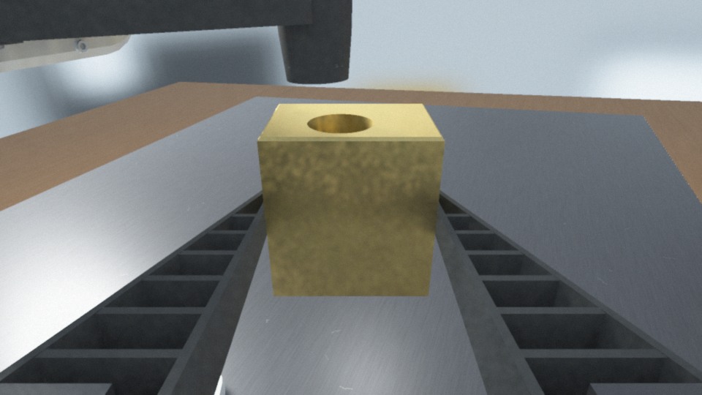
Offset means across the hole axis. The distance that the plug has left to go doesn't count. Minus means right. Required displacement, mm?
-6.4 mm

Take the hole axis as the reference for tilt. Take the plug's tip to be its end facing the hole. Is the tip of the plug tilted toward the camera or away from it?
toward

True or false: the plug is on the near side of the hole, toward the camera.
True

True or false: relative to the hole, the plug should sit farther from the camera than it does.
True
